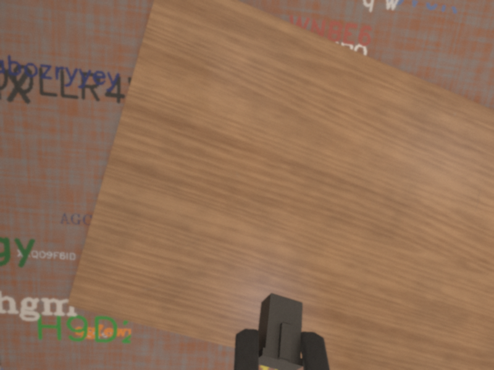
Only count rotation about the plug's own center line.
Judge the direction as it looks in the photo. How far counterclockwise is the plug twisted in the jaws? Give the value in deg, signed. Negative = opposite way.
-19

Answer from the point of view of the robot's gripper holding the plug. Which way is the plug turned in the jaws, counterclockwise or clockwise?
Clockwise

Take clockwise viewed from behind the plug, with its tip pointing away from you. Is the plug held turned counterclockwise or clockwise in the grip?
Clockwise
